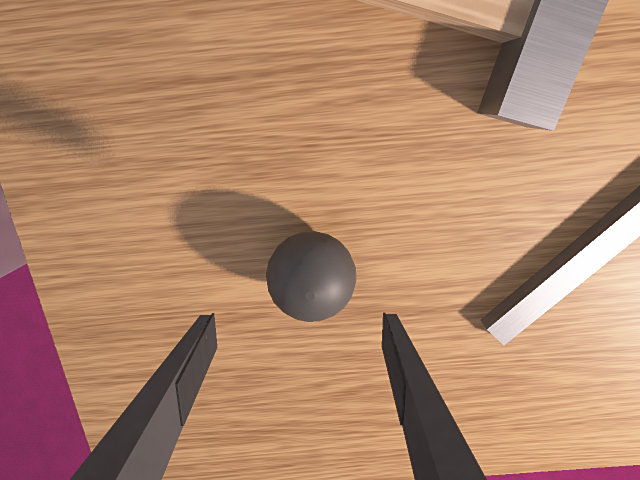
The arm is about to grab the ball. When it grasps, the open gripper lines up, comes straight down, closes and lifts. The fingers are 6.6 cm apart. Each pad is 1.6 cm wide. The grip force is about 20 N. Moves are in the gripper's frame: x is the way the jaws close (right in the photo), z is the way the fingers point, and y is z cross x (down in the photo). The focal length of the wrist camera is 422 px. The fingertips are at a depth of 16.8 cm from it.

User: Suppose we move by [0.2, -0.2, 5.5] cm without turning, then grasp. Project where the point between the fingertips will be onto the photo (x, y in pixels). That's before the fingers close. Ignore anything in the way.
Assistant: [307, 272]

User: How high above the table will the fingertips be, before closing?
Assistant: 4.3 cm

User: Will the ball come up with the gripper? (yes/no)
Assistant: no
